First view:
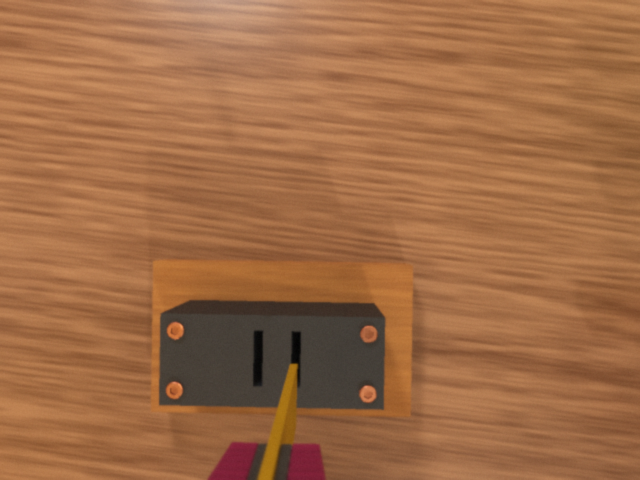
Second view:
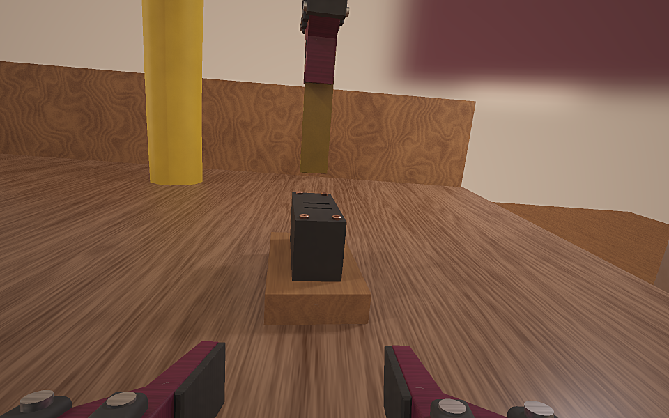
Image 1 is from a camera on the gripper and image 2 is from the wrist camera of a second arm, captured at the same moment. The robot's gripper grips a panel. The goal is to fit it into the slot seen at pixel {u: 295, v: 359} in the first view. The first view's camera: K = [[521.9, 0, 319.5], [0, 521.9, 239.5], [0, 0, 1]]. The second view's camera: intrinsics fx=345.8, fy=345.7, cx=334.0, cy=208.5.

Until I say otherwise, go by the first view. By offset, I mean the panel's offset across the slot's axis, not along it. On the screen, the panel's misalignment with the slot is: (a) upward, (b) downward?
(b) downward
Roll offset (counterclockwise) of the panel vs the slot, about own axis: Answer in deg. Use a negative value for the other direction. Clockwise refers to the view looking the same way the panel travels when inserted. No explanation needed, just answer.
0.0
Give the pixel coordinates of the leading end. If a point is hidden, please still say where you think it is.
(293, 394)
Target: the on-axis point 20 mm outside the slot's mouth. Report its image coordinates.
(292, 374)
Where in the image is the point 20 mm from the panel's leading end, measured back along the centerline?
(288, 417)
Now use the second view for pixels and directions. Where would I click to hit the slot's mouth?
(318, 208)
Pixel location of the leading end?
(313, 173)
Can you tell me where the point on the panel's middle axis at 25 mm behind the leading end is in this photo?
(315, 134)
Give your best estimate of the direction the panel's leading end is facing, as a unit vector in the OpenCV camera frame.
[-0.08, 0.96, 0.26]
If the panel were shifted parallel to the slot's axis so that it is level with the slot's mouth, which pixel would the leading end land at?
(311, 208)
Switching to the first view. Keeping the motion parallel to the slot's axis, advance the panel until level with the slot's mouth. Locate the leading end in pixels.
(297, 373)
